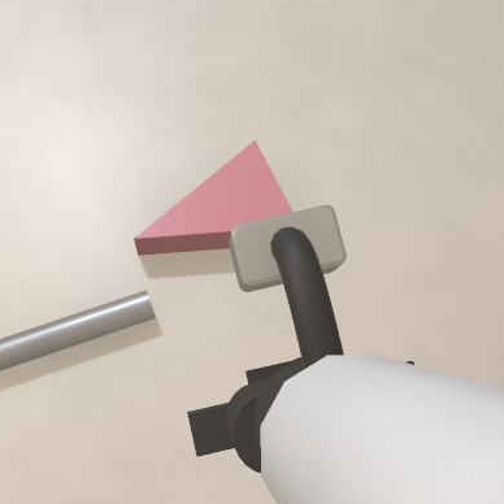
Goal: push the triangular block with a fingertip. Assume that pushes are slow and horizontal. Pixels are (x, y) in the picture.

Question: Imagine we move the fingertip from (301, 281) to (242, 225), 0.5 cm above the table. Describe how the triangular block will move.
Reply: It slides, and turns counterclockwise by about 10° (seen from above).
